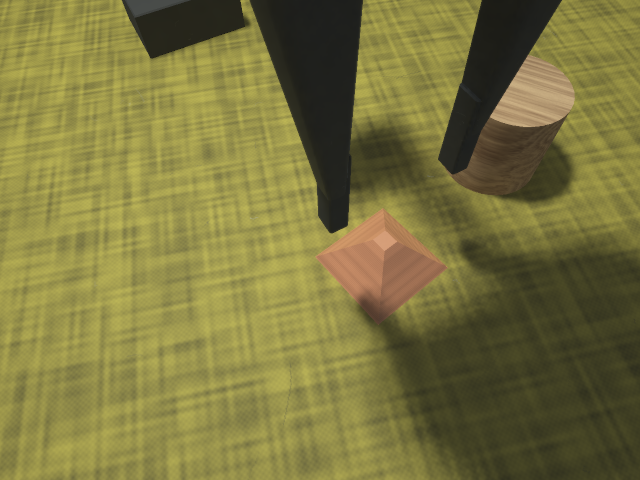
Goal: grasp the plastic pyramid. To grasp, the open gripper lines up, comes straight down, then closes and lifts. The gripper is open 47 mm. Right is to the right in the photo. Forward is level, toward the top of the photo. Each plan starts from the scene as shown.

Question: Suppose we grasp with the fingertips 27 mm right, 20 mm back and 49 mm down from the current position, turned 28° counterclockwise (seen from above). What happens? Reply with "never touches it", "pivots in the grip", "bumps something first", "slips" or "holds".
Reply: never touches it

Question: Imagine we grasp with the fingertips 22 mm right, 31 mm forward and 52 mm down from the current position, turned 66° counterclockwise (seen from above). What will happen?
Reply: A finger hits the plastic pyramid on the way in.

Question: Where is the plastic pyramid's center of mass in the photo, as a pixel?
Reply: [382, 256]

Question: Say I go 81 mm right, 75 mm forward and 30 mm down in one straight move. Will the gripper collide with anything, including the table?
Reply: Yes.
